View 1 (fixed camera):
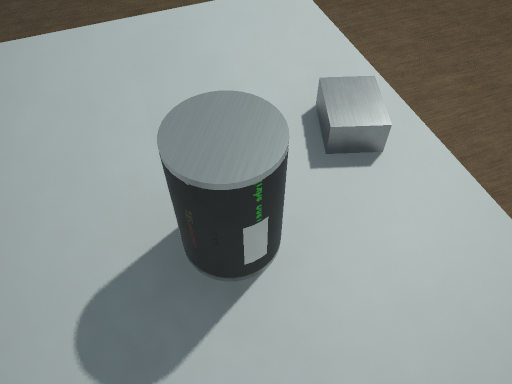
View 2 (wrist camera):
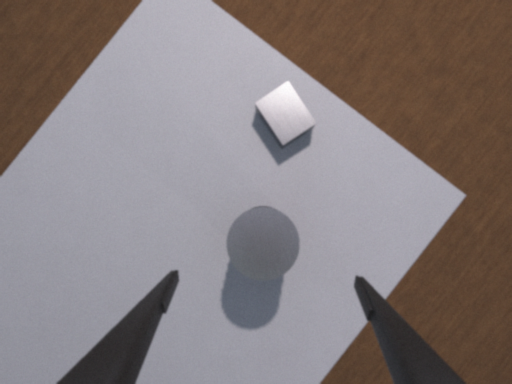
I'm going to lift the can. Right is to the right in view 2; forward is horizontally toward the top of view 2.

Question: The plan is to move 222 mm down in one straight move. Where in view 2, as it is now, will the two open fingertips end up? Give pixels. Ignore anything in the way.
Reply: (227, 233) and (302, 236)

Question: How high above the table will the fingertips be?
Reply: 28 mm

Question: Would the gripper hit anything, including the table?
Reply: Yes

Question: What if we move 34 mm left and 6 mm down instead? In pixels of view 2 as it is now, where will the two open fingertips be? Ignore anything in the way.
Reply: (123, 272) and (291, 277)

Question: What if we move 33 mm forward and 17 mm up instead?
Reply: (170, 216) and (363, 221)

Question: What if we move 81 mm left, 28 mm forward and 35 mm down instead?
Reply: (75, 220) and (216, 224)

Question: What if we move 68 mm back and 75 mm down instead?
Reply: (204, 339) and (326, 344)

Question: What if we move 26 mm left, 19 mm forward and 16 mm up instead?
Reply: (120, 244) and (311, 250)

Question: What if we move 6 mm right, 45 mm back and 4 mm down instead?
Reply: (190, 355) and (363, 361)

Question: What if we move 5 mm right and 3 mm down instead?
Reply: (188, 273) and (361, 279)

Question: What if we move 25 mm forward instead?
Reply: (179, 229) and (353, 234)
